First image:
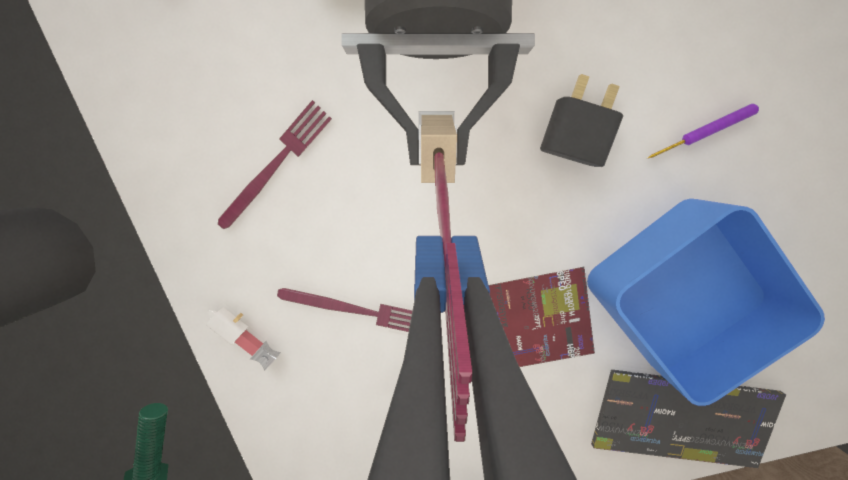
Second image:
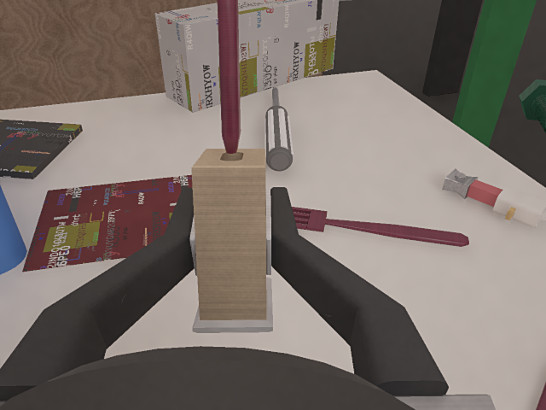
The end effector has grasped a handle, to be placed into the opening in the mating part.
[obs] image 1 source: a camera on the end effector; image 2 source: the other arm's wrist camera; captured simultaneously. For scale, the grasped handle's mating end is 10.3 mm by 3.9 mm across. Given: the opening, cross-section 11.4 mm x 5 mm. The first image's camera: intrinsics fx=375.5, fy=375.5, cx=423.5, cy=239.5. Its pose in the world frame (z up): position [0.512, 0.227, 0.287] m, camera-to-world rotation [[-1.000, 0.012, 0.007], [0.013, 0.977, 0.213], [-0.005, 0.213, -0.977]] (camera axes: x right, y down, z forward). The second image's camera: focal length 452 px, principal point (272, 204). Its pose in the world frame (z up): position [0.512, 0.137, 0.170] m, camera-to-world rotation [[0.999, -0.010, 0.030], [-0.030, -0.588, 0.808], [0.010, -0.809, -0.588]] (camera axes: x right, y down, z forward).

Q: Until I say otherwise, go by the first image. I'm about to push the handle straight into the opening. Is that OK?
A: Yes. It's lined up and straight, so guide it straight in.
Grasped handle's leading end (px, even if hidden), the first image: (438, 161)
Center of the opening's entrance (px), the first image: (438, 160)
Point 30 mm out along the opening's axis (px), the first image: (441, 187)
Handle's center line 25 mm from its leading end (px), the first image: (440, 183)
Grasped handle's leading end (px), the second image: (232, 151)
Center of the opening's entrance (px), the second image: (232, 156)
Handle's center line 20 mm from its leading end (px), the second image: (229, 59)
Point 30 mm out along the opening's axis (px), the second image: (228, 15)
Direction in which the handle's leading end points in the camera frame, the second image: [0.00, 0.96, 0.29]
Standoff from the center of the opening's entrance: 1.2 mm
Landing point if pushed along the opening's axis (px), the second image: (232, 156)
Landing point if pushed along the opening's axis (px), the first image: (438, 160)
